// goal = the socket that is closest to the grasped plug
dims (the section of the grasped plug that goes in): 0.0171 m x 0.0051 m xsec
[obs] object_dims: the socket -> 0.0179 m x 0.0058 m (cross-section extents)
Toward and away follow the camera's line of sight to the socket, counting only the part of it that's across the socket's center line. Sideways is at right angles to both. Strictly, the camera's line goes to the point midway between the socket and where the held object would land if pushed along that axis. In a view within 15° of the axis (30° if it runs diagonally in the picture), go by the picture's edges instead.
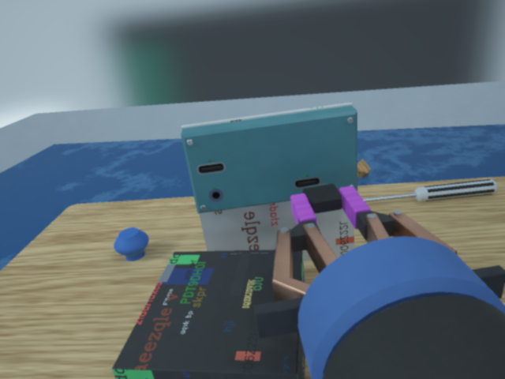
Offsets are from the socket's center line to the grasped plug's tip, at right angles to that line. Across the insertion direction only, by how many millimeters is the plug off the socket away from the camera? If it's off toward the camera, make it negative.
+3 mm

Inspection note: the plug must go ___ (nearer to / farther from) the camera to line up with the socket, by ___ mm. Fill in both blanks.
Nearer to, 3 mm

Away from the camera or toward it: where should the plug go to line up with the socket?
Toward it

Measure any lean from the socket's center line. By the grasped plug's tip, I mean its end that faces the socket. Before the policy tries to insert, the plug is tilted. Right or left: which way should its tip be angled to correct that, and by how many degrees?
Right, 3 degrees

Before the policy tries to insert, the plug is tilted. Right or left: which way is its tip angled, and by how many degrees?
Left, 3 degrees

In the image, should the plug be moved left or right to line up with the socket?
Left

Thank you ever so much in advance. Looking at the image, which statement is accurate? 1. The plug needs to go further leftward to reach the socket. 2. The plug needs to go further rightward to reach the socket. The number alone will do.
1
